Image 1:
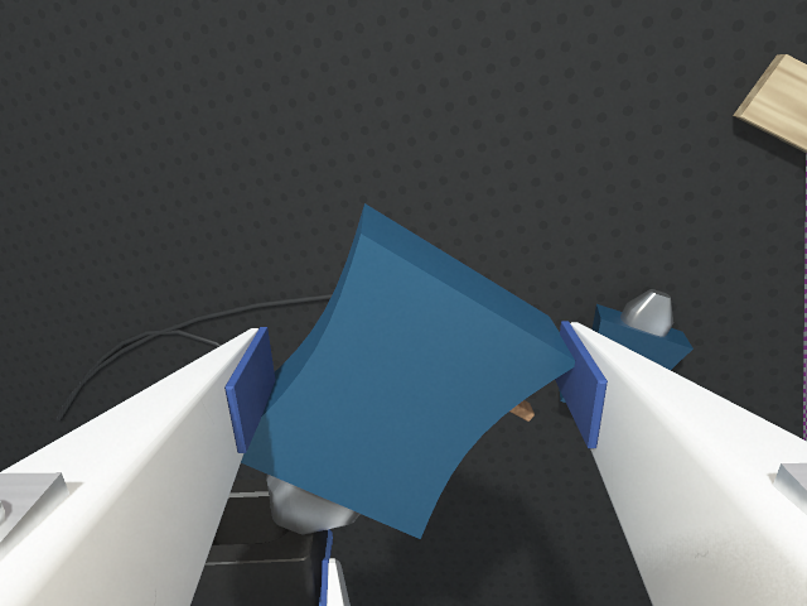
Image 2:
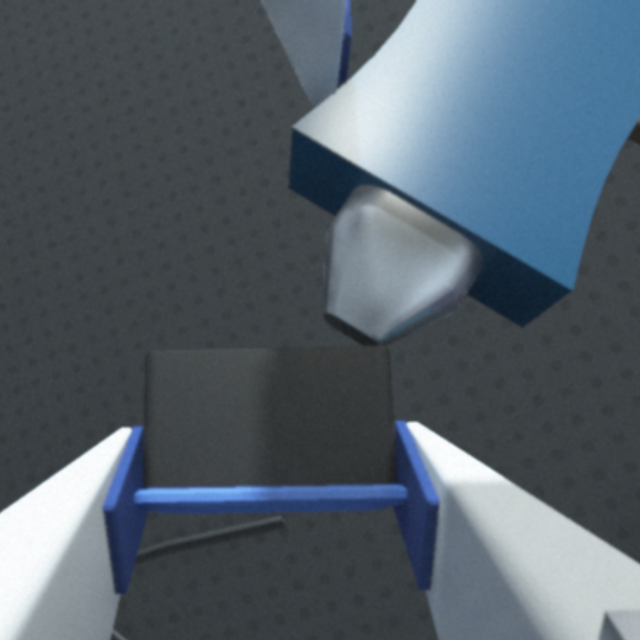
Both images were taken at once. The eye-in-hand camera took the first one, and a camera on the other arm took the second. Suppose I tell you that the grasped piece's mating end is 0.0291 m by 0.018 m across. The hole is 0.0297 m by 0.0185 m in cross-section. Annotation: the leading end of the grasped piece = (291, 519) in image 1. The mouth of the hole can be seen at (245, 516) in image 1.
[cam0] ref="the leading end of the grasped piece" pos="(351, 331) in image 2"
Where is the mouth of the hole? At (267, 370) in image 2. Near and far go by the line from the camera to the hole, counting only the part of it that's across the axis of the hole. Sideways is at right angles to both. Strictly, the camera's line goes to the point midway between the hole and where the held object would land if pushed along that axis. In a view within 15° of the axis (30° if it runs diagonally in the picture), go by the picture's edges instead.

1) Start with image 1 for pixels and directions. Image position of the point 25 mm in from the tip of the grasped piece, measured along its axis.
(333, 463)

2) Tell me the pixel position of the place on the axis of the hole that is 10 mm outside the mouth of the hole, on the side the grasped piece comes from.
(240, 492)

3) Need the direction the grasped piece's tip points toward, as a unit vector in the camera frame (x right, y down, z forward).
[-0.54, 0.77, 0.34]

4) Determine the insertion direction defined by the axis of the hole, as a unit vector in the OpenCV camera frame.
[0.02, 0.91, 0.41]

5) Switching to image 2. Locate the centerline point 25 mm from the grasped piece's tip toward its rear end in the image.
(418, 228)

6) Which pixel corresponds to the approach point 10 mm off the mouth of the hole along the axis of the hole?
(266, 322)

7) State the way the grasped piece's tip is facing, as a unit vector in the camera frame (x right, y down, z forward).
[-0.55, 0.83, -0.13]

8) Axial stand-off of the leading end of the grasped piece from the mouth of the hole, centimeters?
0.55 cm

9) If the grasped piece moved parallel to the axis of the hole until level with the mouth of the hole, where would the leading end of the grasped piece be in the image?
(352, 359)

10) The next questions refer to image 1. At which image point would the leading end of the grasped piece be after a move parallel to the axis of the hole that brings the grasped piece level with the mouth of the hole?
(293, 532)

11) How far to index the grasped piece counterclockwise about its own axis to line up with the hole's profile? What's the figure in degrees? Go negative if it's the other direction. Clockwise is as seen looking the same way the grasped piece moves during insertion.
-1

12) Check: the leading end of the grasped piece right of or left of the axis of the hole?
right

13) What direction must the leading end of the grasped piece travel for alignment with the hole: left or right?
left

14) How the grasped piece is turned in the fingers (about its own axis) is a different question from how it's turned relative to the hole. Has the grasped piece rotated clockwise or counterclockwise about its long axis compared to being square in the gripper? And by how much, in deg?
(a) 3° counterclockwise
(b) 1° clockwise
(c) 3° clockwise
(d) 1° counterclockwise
a

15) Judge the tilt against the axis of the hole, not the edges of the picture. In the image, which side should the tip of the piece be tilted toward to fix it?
Right

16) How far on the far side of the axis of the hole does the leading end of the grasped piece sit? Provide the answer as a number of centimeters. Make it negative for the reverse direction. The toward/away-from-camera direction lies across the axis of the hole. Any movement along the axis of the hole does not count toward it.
-1.19

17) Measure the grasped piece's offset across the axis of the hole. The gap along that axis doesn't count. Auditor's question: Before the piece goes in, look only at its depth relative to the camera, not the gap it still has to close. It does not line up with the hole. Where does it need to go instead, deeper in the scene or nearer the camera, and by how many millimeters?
Deeper in the scene, 11.9 mm

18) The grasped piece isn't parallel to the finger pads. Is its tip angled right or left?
left

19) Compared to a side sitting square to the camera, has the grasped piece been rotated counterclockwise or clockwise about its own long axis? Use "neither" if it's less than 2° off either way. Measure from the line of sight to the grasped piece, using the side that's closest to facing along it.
counterclockwise

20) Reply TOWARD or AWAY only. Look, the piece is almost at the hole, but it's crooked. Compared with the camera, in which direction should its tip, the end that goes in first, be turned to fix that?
TOWARD

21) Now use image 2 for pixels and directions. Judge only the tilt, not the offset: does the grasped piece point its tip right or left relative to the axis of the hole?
left

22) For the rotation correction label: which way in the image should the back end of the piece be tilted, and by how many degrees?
Left, 34°

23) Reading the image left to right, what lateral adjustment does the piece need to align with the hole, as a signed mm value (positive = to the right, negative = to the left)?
-16.6 mm

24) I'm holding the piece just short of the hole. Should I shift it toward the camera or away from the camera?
I should shift it away from the camera.
